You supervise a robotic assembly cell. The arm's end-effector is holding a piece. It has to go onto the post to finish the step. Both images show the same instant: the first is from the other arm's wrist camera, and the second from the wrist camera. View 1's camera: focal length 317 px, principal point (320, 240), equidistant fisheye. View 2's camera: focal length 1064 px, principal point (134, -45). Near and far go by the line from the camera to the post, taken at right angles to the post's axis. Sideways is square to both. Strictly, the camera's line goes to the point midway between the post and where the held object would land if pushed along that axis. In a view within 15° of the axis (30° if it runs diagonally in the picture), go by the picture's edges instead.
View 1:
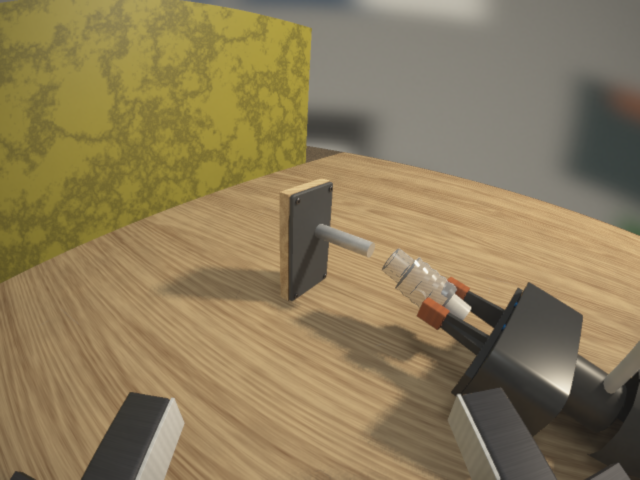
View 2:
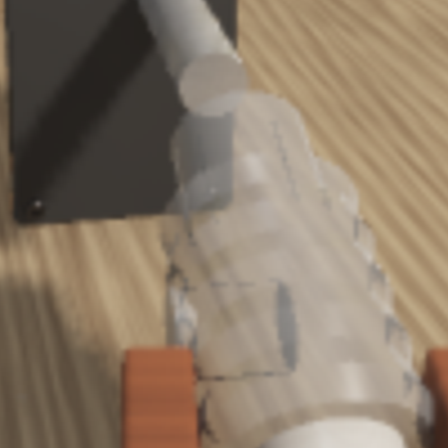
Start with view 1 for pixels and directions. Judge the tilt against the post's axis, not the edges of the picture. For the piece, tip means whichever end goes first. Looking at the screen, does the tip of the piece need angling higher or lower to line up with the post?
Lower

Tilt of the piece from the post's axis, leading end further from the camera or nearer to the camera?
nearer
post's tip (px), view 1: (371, 250)
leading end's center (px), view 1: (390, 259)
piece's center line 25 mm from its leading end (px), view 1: (414, 278)
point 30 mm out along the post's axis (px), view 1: (403, 262)
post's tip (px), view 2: (214, 84)
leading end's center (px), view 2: (237, 138)
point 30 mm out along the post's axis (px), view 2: (254, 161)
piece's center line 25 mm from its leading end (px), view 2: (268, 257)
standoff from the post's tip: 1.9 cm
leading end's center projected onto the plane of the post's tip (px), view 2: (213, 92)
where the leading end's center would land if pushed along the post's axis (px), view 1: (370, 251)

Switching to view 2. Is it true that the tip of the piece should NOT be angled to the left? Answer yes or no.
no

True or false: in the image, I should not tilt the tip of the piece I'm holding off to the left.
False
